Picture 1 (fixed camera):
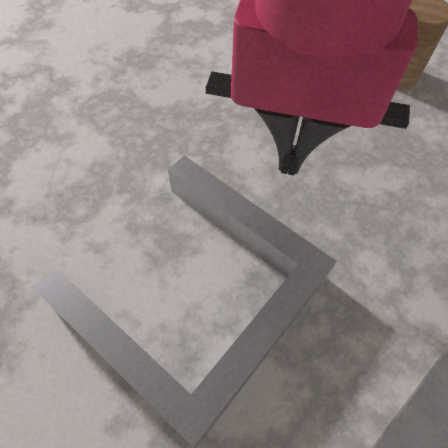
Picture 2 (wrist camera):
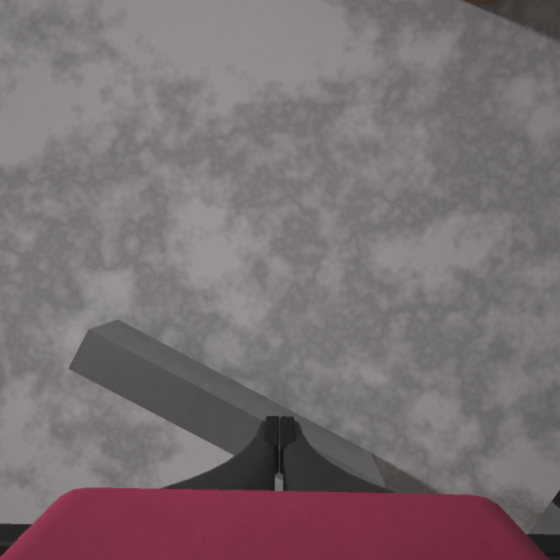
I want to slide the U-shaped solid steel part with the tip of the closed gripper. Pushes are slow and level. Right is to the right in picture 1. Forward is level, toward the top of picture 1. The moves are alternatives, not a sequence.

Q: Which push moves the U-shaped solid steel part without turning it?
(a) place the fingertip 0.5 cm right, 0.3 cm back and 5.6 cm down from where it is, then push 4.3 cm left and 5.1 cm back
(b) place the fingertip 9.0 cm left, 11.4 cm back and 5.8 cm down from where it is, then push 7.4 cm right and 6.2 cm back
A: (a)

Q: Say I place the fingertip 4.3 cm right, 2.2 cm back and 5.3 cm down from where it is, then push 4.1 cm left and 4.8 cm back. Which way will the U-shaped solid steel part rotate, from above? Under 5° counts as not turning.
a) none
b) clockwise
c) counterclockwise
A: b

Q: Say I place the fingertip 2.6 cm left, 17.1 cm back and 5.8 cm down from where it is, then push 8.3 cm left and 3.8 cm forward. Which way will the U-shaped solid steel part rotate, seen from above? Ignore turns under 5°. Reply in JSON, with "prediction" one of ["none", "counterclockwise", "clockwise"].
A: {"prediction": "clockwise"}
